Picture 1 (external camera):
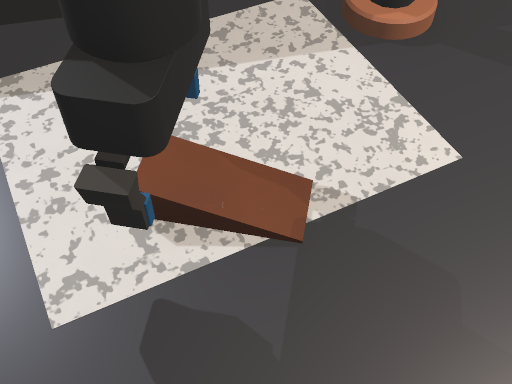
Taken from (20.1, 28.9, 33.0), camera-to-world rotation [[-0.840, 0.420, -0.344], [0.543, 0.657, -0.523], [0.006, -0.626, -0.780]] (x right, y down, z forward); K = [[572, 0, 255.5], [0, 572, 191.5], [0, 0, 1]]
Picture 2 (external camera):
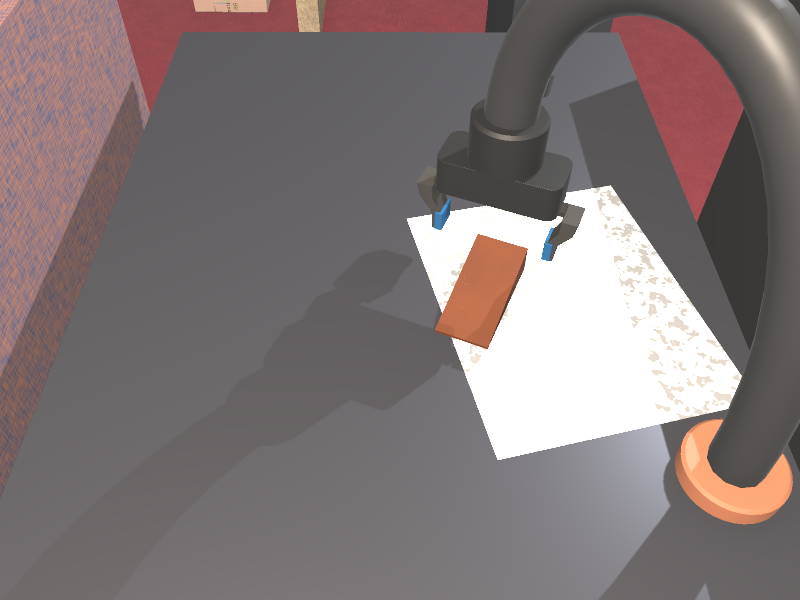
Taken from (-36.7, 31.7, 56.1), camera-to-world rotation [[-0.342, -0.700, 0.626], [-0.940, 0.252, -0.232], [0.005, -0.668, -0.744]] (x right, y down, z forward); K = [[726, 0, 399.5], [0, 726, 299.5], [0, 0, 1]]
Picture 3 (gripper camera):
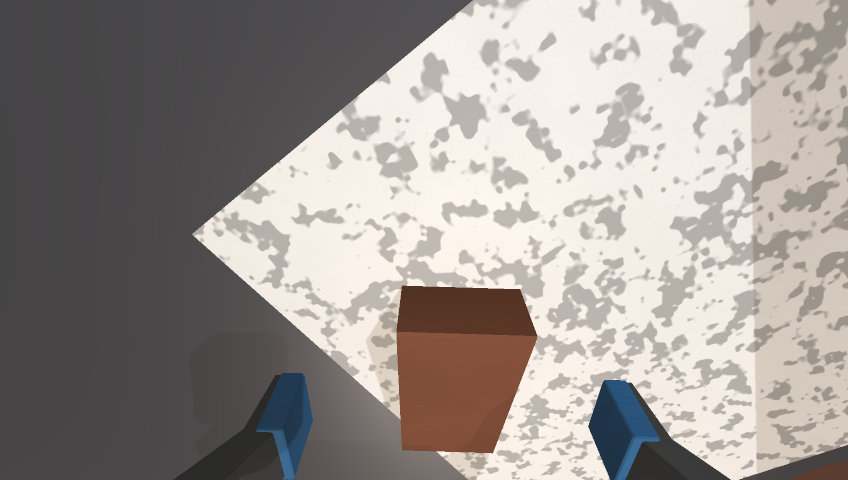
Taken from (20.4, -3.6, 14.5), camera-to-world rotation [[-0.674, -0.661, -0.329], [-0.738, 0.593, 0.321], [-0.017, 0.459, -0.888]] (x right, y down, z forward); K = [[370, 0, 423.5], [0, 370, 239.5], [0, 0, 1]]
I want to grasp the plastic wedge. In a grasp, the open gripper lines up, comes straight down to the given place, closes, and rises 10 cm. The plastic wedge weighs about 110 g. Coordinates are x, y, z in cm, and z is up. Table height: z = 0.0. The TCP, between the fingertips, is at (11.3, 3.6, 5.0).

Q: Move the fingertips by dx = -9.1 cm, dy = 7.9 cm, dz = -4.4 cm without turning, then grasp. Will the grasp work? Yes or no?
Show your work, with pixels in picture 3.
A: Open fingertips: (361, 471) and (531, 476)
Their height above the table: 0.6 cm
Way in: clear.
Between the pads: nothing. They close 1.8 cm to the side of it.
Answer: No
